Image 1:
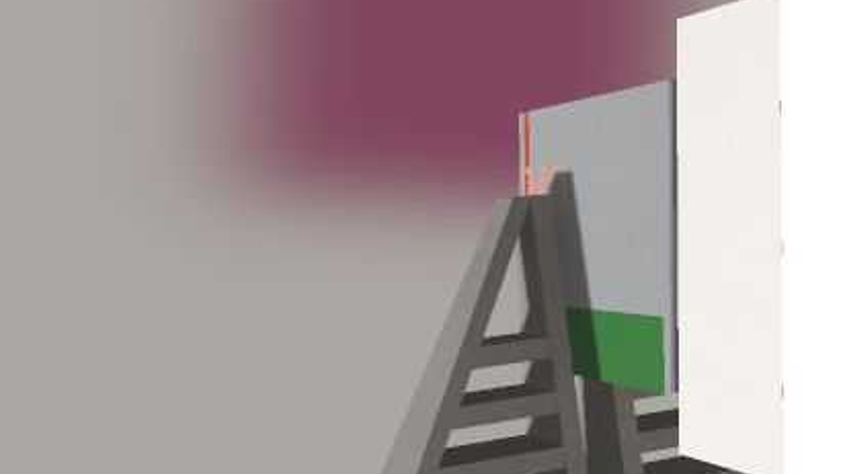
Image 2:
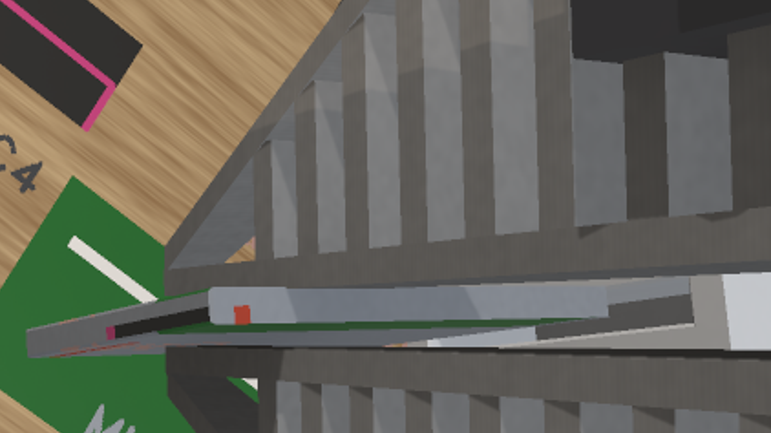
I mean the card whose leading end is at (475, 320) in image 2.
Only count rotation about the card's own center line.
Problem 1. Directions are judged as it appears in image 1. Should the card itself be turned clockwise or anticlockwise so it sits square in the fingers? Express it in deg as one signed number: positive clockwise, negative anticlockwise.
-5
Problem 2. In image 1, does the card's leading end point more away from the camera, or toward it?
toward
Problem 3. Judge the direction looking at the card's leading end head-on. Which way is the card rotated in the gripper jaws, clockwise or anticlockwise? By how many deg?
5 degrees clockwise
